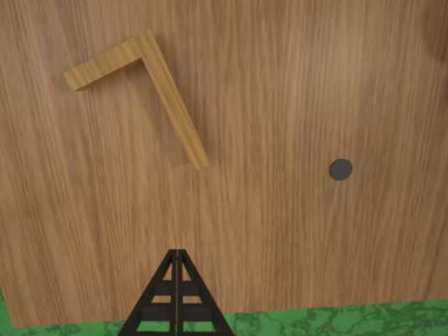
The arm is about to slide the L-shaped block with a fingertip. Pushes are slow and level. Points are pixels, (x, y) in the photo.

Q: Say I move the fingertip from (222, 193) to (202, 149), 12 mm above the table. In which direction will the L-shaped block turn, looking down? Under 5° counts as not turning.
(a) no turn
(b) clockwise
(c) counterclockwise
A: a
